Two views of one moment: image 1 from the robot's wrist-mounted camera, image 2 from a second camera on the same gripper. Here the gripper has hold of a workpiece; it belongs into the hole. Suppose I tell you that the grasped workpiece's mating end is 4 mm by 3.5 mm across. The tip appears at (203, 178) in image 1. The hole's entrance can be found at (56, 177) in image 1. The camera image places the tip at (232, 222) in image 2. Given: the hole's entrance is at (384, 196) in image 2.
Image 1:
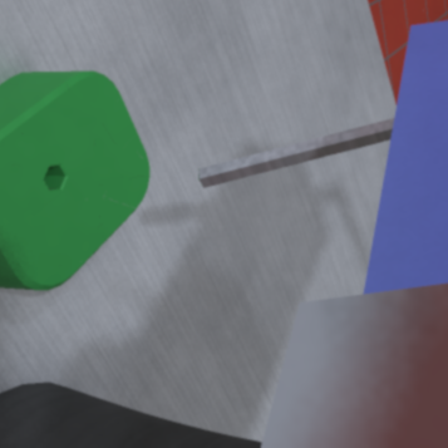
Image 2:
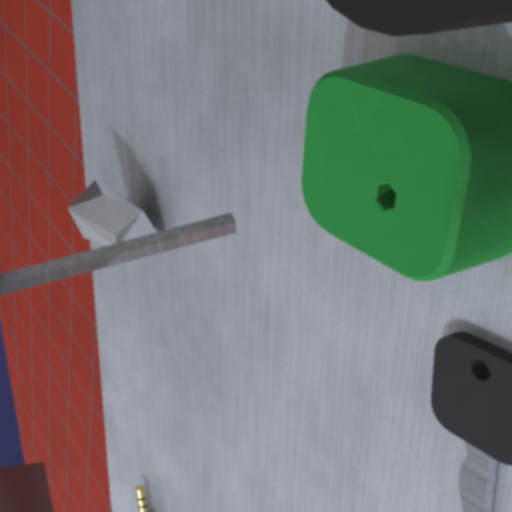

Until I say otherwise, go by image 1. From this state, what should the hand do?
Swing the workpiece's rear end 15 degrees toward the bottom of the picture and 7 degrees to the near side, pivoting on its tip. Move the workpiece 0.5 mm toward the bottom of the picture and 3.2 mm to the near side. Then push it straight in.
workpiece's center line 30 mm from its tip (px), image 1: (363, 136)
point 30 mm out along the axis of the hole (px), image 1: (200, 181)
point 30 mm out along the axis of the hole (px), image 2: (232, 240)
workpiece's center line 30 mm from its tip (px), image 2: (58, 269)
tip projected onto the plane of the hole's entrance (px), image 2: (373, 182)
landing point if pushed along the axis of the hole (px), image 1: (70, 175)
